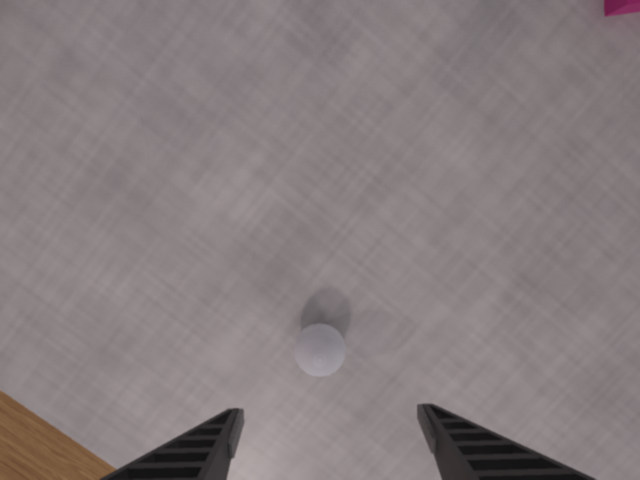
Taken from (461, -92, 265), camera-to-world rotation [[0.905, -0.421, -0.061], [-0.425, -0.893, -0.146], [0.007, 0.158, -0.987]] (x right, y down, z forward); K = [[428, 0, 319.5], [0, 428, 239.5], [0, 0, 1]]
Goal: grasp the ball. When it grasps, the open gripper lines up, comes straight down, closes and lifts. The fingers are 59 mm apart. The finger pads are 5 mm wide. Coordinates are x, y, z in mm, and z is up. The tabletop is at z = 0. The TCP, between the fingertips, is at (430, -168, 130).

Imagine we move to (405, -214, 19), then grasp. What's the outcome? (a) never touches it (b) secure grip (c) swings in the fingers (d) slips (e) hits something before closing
a

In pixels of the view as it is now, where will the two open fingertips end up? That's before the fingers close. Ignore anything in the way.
(271, 392) and (366, 390)

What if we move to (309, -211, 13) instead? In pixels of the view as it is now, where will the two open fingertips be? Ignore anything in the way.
(136, 443) and (228, 441)
